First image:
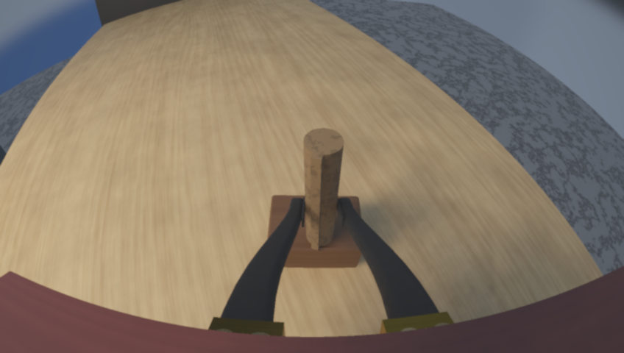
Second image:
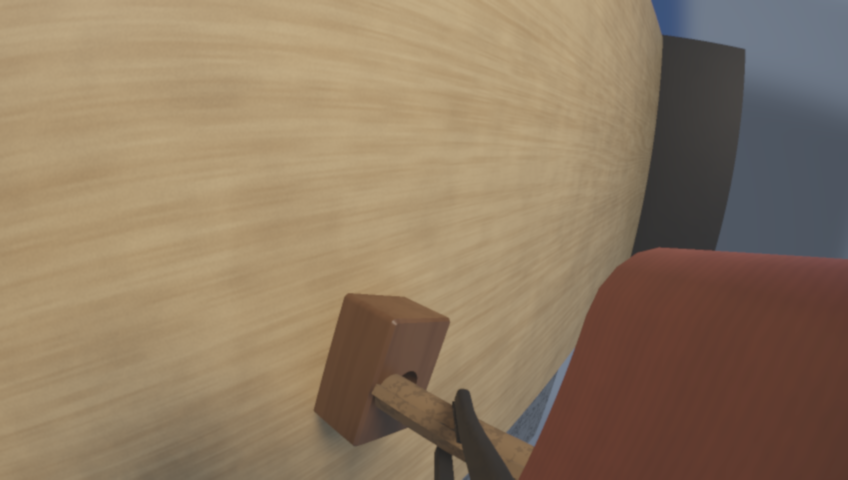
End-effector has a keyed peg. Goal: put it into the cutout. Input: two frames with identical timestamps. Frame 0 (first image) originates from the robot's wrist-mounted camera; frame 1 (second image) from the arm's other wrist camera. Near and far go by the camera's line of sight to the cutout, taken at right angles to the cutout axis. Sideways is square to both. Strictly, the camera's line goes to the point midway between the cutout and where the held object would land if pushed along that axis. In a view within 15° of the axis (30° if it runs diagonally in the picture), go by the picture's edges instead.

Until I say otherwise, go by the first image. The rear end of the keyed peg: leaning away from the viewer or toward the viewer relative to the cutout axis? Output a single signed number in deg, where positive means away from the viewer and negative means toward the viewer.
0.0

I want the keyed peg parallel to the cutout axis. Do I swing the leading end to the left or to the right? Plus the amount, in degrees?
1.4° left

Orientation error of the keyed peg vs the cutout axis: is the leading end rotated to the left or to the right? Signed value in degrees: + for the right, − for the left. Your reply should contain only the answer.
1.4

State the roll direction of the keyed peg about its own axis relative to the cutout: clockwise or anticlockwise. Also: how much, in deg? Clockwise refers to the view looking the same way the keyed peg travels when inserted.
17.1° clockwise

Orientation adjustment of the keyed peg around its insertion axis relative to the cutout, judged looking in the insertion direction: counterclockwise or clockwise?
counterclockwise

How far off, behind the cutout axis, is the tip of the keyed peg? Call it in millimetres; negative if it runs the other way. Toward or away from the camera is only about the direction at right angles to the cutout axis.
-11

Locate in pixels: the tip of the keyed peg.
(319, 234)

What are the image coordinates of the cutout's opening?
(319, 220)

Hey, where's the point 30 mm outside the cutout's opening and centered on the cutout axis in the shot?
(322, 192)

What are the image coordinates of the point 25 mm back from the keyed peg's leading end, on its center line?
(320, 213)

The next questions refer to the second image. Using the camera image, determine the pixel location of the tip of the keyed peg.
(389, 391)

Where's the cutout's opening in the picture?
(404, 388)

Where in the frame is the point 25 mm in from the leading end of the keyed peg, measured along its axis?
(434, 419)

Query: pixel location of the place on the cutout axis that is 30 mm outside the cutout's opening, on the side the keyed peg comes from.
(457, 420)

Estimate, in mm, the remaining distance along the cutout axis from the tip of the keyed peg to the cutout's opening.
0 mm

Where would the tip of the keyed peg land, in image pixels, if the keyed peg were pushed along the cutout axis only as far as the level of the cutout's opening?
(388, 391)

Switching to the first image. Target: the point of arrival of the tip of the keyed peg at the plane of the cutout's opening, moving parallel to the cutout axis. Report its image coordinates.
(319, 234)

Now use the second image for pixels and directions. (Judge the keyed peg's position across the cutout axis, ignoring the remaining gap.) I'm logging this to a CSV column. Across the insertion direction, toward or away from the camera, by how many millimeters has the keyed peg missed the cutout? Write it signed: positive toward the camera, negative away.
10

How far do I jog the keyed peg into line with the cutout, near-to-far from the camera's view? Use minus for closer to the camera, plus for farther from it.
+10 mm
